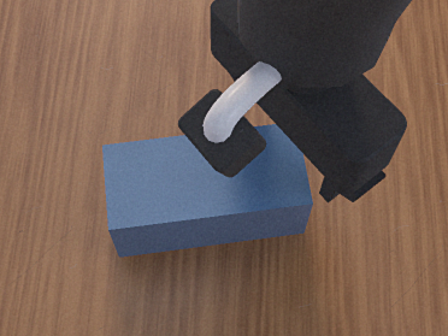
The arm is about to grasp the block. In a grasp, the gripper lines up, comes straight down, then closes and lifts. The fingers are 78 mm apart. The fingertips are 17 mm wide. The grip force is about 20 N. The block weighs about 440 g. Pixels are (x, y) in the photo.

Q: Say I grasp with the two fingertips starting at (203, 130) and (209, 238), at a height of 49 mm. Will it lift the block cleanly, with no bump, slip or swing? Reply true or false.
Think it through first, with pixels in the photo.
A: Way in: clear.
The fingers overlap it by 12 mm from their tips.
Width at the pads: 61 mm
Once gripped, the pads press on it head-on.
Weight: about 440 g
Center of mass: (206, 190), 1 mm horizontally from the middle of where it's gripped
The pads can hold that.
Answer: true
